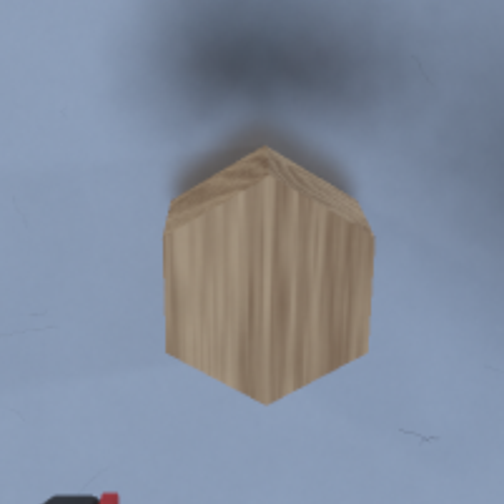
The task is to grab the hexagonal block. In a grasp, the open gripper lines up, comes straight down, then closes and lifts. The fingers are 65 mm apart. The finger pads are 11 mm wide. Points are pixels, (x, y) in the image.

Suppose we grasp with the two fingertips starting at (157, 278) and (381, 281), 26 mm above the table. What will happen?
It's held firmly, and lifts cleanly.
